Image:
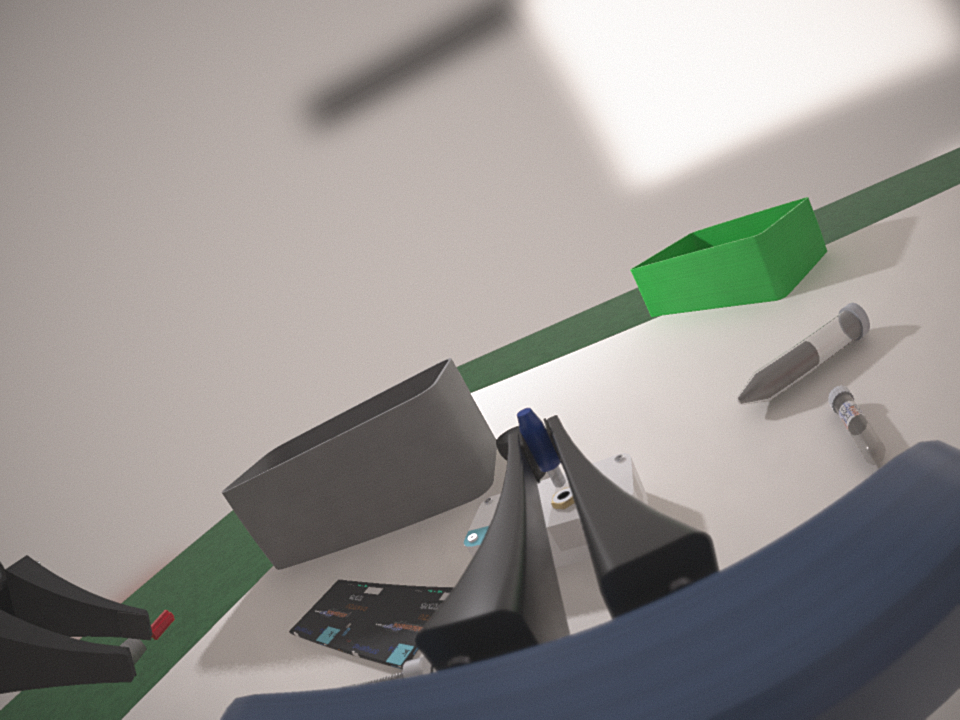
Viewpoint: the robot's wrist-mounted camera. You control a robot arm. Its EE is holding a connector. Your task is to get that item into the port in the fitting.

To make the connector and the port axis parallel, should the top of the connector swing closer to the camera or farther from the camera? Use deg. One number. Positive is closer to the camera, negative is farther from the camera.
-3.3
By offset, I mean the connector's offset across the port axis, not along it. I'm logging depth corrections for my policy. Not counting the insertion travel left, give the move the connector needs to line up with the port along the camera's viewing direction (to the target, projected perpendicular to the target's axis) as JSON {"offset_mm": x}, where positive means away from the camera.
{"offset_mm": 3}
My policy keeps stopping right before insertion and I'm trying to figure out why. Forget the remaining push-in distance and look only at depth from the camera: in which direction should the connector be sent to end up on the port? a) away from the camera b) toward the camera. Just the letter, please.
a
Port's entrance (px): (563, 495)
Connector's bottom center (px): (560, 484)
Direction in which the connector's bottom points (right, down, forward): [0.46, 0.86, 0.22]
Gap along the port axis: 7 mm
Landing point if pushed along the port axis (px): (567, 497)
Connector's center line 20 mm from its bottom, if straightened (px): (540, 446)
